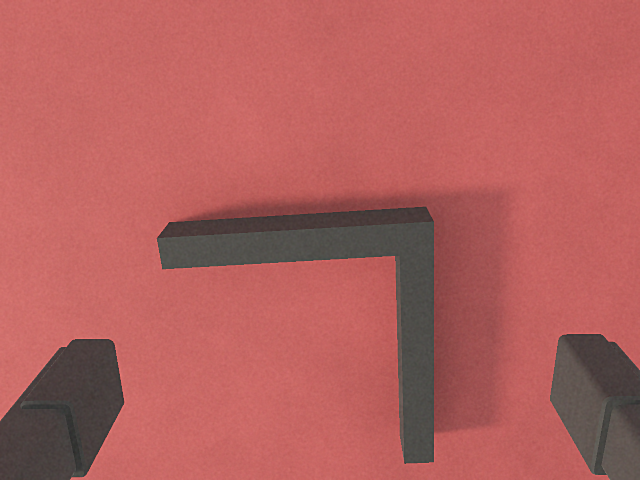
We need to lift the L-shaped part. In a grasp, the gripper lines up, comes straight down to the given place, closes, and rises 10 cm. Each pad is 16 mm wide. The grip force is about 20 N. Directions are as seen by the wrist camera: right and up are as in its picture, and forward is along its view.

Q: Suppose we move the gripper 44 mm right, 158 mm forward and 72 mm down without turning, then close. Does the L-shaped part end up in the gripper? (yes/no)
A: yes
